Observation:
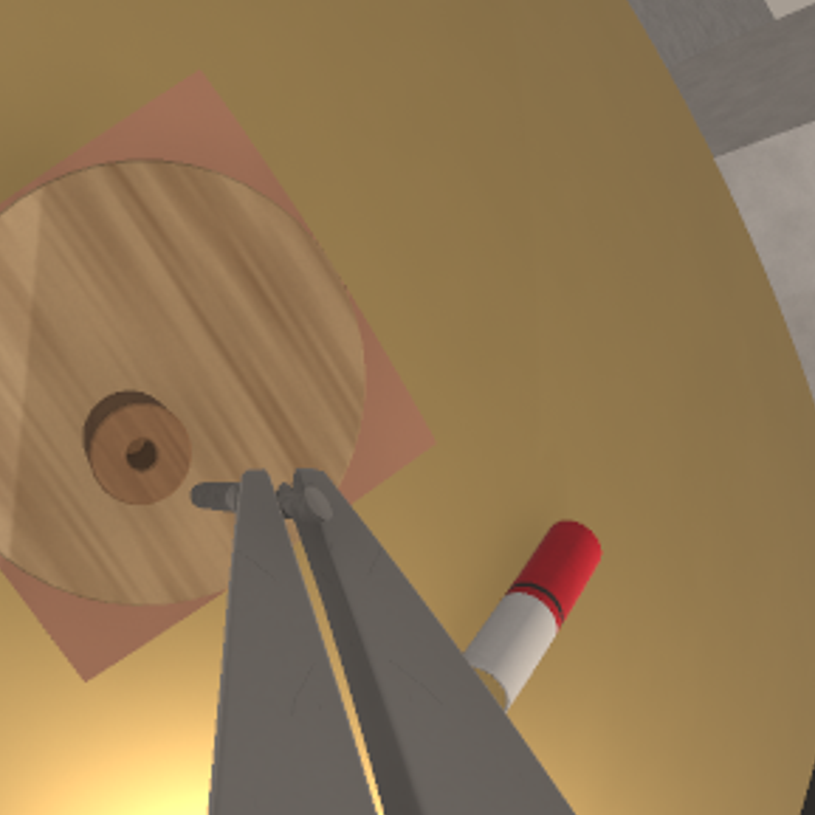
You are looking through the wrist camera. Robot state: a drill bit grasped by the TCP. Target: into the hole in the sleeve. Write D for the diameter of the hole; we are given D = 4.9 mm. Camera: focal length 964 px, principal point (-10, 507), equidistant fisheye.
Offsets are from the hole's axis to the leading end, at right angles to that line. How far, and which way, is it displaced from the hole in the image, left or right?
9.7 mm right
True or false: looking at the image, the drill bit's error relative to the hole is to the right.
True
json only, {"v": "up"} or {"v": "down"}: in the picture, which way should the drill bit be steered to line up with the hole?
{"v": "up"}
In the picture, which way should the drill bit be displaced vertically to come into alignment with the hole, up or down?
Up
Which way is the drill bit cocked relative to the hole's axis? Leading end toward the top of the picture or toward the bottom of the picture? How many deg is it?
12 deg down
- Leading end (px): (202, 495)
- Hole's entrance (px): (141, 455)
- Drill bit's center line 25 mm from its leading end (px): (238, 497)
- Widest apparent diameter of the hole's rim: 32 px
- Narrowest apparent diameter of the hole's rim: 31 px
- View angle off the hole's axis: 13 deg
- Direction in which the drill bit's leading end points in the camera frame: [0.03, -0.02, 1.00]
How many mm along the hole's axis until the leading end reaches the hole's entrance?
Can't tell exactly when looking along the axis: roughly 0 to 12 mm. A look from the side would settle it.
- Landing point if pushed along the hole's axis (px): (201, 494)
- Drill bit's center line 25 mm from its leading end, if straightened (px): (236, 538)
